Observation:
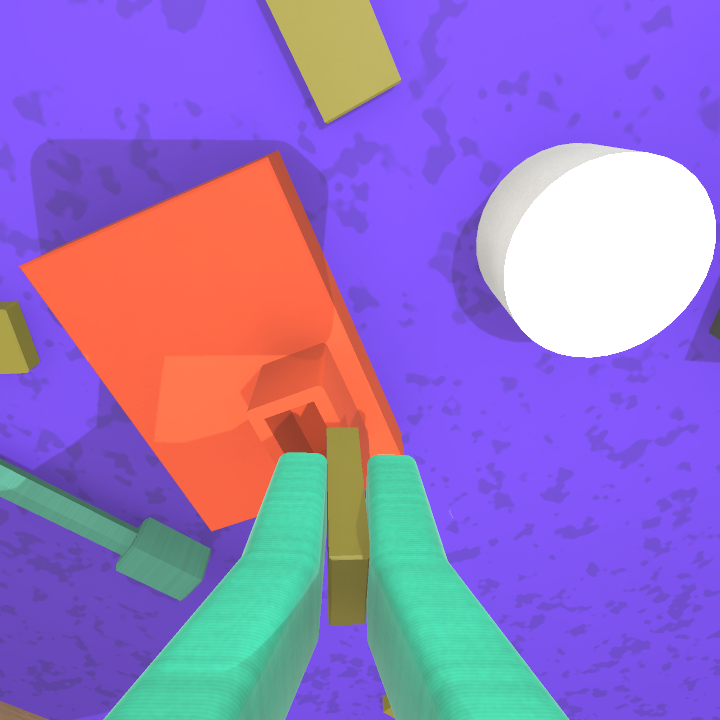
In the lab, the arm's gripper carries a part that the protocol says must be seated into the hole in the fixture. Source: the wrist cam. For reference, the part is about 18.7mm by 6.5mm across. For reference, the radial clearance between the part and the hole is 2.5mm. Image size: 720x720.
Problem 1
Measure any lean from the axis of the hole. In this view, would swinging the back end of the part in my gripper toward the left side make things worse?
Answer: No
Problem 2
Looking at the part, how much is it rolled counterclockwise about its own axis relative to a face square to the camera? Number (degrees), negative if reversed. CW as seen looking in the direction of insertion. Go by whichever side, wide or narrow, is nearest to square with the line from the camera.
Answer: -3
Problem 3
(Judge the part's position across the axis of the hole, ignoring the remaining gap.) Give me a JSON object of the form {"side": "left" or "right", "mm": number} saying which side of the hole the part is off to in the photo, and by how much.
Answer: {"side": "right", "mm": 6.6}
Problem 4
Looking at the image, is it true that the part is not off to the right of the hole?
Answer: No
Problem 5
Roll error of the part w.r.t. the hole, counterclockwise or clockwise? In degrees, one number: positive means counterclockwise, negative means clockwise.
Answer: -24
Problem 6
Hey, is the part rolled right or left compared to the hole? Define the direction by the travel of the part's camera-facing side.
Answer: right
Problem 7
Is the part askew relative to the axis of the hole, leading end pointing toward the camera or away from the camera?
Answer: toward
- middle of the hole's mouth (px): [311, 452]
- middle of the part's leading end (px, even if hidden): [341, 459]
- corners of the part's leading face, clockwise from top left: [328, 428], [355, 427], [353, 488], [328, 488]
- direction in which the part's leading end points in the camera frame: [-0.07, -0.53, 0.84]
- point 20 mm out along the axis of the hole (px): [304, 518]
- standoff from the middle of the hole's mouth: 2.6 mm
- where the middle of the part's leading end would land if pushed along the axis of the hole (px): [341, 452]
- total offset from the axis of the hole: 6.6 mm
